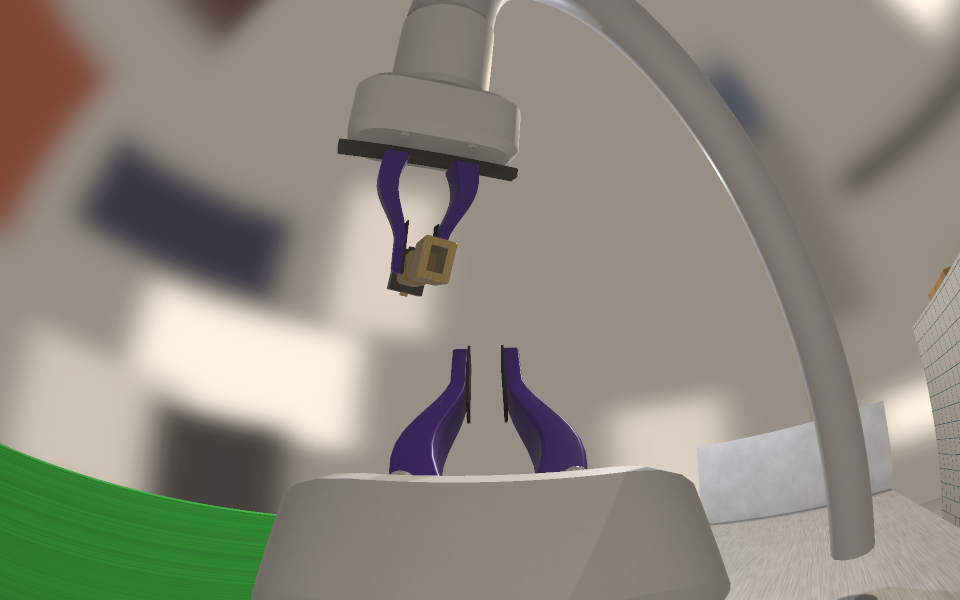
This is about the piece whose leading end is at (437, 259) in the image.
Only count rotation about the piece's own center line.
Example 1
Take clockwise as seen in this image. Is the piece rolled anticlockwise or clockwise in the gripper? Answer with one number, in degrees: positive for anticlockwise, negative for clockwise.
-8
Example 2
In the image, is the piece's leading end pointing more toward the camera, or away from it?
Toward
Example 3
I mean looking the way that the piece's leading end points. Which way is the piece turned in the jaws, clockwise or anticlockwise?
Anticlockwise
